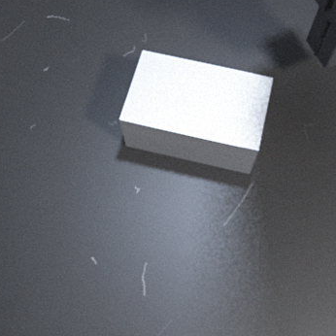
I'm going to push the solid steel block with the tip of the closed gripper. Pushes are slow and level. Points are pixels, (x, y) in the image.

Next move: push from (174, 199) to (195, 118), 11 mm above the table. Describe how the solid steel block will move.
It slides along with almost no turn.

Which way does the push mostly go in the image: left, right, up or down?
up
